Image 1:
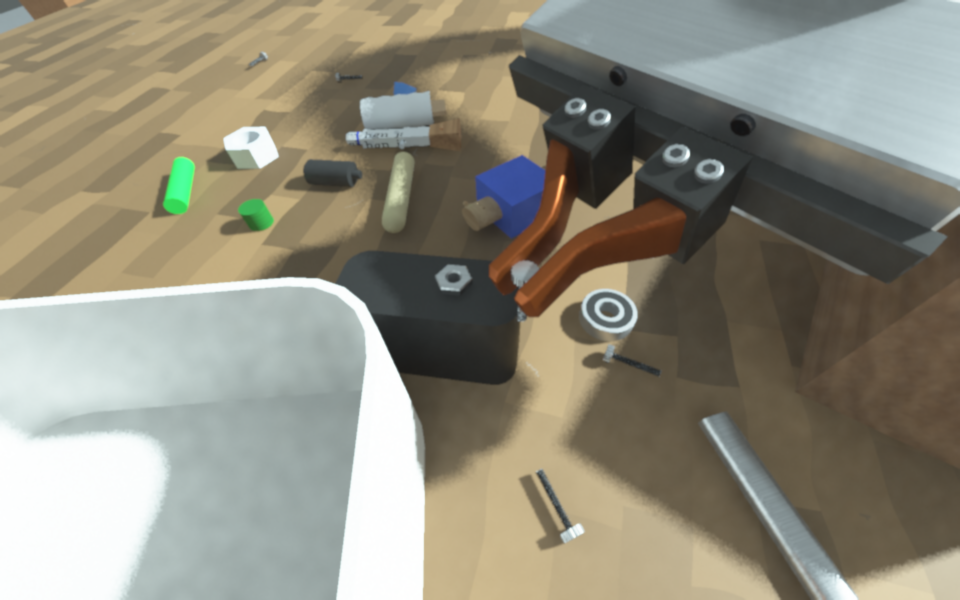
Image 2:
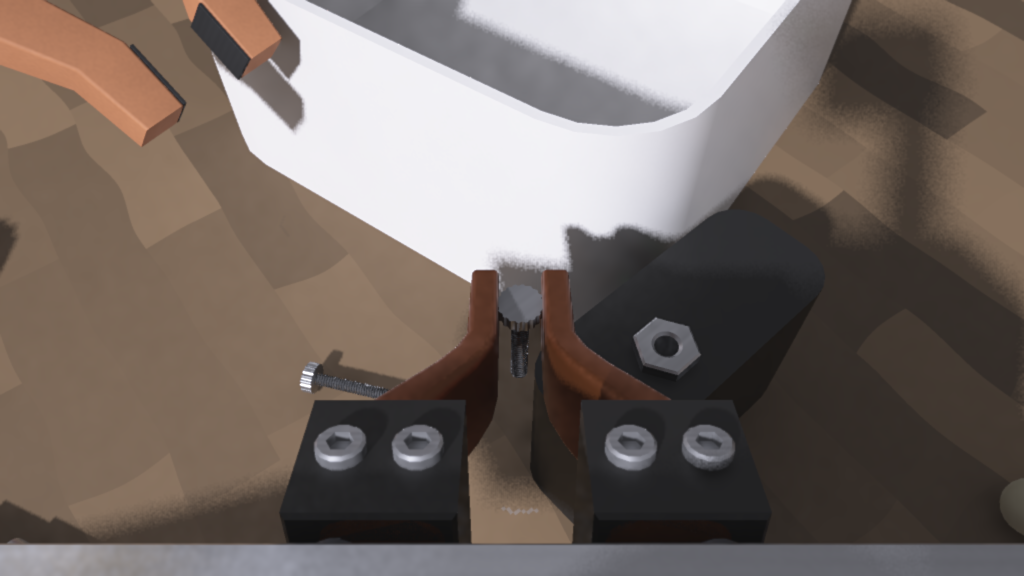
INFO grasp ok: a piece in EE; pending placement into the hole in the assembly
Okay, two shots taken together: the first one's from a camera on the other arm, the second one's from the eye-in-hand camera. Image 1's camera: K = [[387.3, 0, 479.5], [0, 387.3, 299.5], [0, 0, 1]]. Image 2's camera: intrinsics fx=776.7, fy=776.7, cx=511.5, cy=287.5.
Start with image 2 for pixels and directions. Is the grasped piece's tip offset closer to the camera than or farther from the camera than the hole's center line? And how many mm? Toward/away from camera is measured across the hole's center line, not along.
Closer, 10.9 mm

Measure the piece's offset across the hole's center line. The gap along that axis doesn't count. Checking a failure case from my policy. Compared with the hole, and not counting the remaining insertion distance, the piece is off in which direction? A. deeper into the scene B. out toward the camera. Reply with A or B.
B
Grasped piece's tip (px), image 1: [522, 317]
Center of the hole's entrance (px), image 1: [453, 276]
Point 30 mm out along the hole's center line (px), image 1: [442, 202]
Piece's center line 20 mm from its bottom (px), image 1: [525, 273]
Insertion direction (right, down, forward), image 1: [0.04, 0.61, 0.79]
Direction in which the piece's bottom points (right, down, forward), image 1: [0.04, 0.61, 0.79]
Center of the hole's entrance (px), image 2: [667, 344]
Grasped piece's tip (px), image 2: [519, 371]
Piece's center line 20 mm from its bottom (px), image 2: [520, 306]
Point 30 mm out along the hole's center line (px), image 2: [700, 237]
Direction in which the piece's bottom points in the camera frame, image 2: [0.00, 0.59, 0.81]
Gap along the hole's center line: 0.2 mm
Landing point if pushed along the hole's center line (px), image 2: [519, 371]
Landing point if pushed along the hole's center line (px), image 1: [521, 318]
